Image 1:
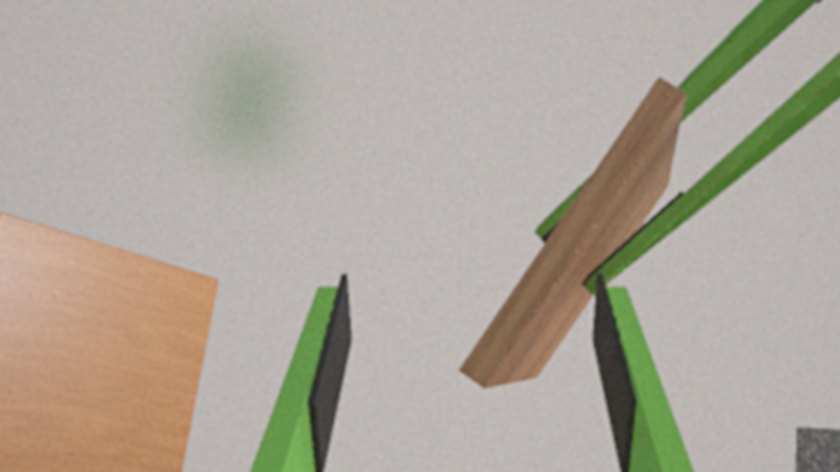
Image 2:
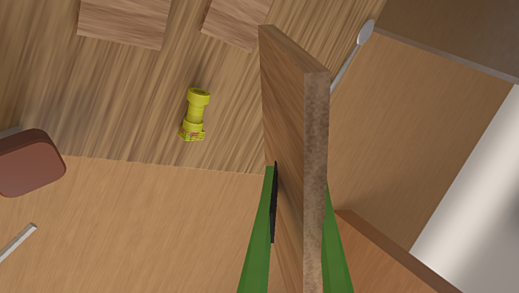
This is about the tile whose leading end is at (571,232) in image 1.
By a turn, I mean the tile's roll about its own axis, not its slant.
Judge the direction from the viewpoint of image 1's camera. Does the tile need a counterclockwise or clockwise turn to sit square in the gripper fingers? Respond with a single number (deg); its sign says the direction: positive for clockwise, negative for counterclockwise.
14
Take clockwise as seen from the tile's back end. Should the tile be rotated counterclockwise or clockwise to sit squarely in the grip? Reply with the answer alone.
Counterclockwise
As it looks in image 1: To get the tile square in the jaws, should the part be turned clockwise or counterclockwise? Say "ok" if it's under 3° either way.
Clockwise
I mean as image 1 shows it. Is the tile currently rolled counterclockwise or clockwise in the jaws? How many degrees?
14° counterclockwise
